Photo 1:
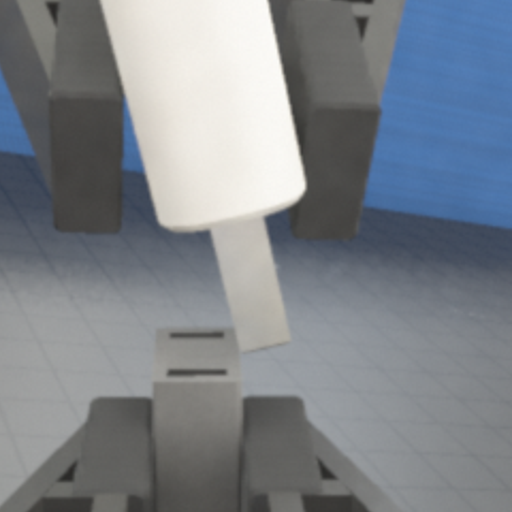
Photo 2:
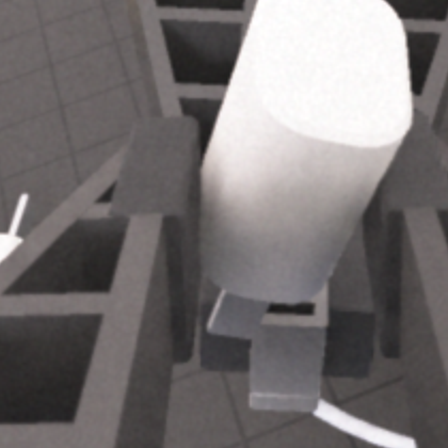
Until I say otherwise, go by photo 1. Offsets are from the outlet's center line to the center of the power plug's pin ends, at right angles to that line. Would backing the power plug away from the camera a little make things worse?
Yes
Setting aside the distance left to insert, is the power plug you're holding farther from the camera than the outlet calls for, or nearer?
Farther
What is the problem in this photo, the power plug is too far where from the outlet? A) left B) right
B
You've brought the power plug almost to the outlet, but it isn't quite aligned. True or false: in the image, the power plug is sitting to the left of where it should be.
False
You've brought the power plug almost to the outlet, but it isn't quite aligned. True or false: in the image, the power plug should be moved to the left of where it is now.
True
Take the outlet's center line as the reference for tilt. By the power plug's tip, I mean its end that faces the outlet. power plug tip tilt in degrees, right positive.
14
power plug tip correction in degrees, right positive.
-14
